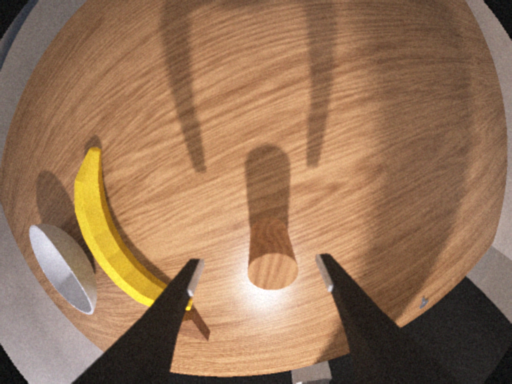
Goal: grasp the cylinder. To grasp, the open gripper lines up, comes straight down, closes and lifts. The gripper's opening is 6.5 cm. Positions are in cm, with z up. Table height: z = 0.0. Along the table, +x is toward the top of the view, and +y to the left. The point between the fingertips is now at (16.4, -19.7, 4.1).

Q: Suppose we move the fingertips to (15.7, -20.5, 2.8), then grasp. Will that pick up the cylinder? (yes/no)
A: yes

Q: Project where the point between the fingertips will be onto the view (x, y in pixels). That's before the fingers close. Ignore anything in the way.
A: (271, 257)

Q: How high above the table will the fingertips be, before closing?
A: 2.8 cm
